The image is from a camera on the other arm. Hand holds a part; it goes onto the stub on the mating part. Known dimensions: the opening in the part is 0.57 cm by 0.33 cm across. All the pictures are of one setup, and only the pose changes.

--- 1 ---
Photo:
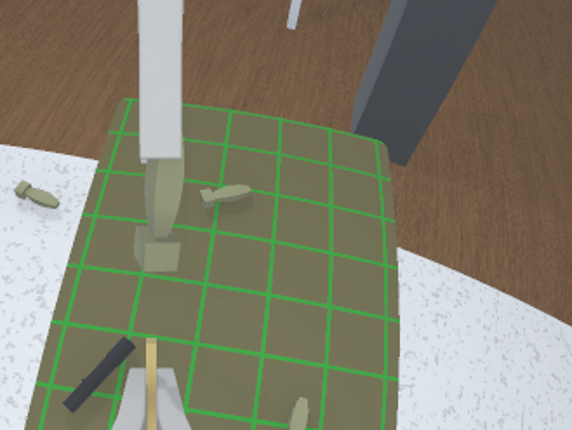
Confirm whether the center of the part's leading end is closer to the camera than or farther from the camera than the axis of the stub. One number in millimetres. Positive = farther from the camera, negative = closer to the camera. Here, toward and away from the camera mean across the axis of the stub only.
-0.8

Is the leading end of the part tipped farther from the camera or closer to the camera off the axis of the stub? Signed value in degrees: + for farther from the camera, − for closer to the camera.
15
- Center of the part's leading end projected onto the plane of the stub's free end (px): [154, 341]

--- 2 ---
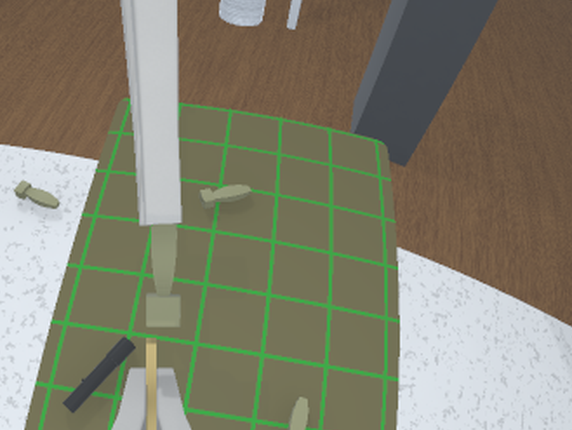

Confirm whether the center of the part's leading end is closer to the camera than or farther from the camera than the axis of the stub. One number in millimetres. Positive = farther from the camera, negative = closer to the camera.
-0.1

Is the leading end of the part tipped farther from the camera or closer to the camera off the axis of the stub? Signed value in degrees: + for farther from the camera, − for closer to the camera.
-9
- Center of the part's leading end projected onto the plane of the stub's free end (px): [162, 340]

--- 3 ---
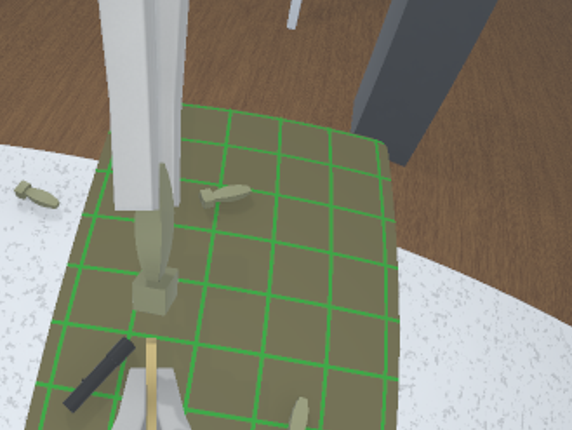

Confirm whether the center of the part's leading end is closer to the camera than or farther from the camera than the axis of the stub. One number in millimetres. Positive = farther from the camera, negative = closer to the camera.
-0.2

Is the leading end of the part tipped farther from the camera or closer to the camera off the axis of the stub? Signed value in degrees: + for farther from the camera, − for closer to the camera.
19
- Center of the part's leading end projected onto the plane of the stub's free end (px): [155, 341]

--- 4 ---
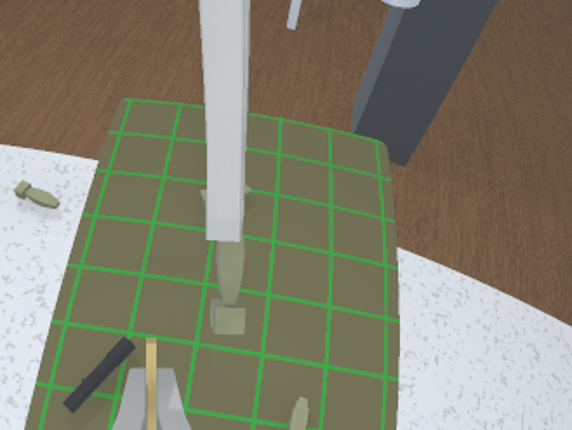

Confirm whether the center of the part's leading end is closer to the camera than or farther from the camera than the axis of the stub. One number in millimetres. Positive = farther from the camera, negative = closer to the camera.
11.4

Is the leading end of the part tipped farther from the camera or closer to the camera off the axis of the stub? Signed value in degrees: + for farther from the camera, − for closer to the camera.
-1
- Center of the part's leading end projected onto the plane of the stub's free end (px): [226, 330]

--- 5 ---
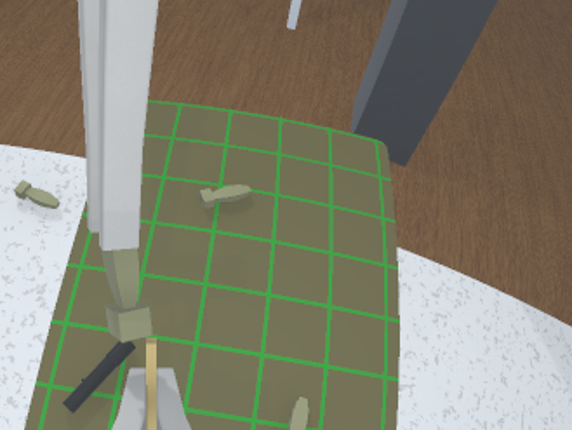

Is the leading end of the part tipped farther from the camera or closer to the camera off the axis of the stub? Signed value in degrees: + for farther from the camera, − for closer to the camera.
-1
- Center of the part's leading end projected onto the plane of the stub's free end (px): [130, 340]

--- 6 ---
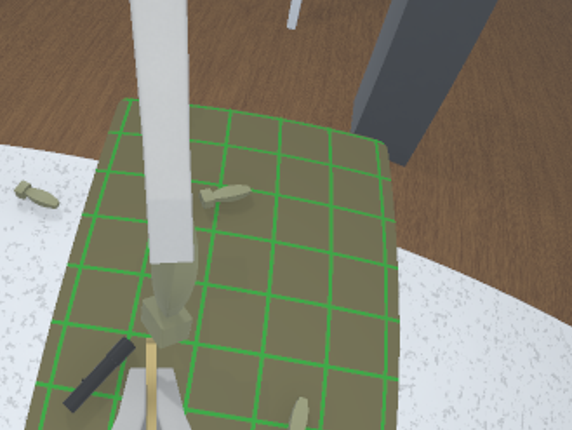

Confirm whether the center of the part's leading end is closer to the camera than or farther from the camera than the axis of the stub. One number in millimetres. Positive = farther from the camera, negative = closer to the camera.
-0.9

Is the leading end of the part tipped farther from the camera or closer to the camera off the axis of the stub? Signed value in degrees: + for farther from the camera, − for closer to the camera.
32
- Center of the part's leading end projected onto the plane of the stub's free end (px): [164, 341]

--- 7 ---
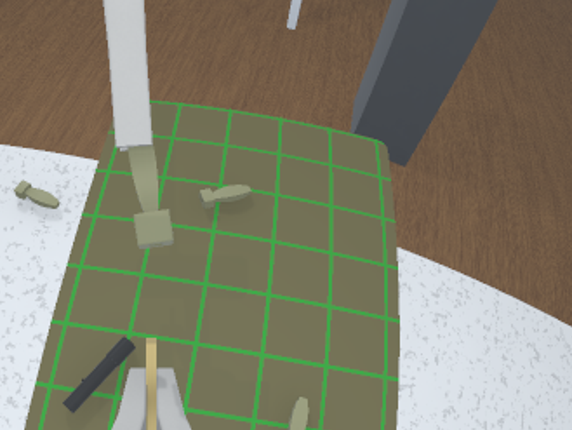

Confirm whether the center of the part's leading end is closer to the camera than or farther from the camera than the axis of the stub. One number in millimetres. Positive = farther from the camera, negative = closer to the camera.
0.0

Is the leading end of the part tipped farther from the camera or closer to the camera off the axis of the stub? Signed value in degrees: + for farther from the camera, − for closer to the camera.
-14
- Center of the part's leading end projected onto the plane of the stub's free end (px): [155, 340]
